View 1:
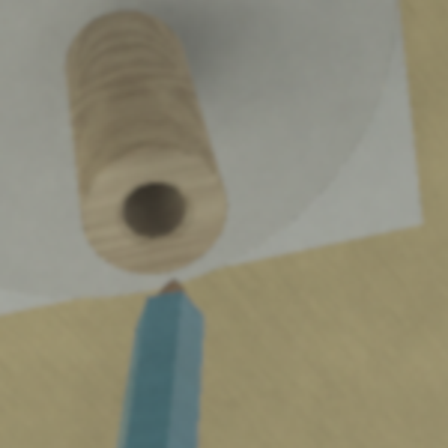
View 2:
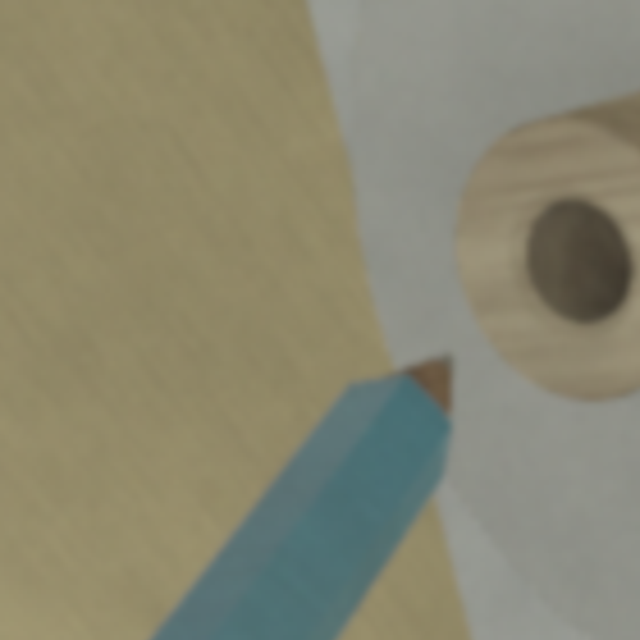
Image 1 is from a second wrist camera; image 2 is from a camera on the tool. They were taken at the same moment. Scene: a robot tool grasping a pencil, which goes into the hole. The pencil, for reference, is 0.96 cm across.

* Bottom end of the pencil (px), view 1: (174, 280)
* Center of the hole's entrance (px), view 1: (155, 213)
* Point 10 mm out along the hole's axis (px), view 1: (161, 246)
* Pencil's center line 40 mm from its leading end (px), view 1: (160, 413)
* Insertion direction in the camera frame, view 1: [-0.15, -0.43, 0.89]
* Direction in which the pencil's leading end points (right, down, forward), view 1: [0.00, -0.27, 0.96]
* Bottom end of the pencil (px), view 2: (448, 358)
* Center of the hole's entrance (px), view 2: (573, 264)
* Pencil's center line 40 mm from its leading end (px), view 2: (283, 590)
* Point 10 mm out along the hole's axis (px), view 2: (526, 284)
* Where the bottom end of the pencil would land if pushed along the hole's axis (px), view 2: (573, 302)
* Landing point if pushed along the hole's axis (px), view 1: (157, 196)
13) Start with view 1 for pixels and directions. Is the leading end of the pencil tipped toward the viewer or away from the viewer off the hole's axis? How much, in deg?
Away, 12 degrees
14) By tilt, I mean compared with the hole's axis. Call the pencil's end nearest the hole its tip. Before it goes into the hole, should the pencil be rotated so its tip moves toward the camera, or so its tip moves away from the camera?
It should be rotated so its tip moves toward the camera.
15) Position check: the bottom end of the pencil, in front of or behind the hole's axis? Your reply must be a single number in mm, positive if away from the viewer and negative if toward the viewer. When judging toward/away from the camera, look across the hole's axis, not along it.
-3.1
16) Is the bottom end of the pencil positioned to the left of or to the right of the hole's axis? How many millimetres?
Right, 0.9 mm
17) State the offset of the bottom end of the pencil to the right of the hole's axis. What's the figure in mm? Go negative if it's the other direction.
0.9
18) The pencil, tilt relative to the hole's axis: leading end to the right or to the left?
Right
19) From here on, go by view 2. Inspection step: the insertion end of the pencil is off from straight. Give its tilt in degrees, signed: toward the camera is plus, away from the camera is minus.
-4°
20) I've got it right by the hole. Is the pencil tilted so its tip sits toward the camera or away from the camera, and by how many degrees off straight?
Tip away from the camera, 4°
